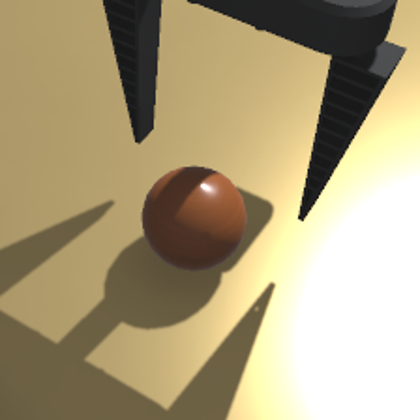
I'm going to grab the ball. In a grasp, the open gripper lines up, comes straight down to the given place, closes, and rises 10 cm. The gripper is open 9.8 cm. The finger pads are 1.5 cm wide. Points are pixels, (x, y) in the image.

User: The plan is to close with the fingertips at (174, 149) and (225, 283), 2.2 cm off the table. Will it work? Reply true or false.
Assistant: true
